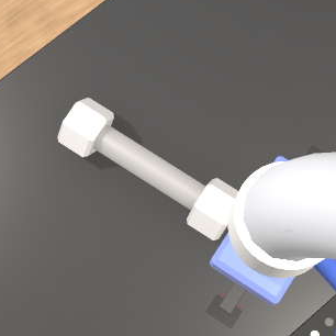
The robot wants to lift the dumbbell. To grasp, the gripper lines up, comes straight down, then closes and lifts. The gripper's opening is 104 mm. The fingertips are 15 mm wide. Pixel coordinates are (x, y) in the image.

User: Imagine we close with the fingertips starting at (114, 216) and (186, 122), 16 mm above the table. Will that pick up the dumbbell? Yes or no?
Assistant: Yes
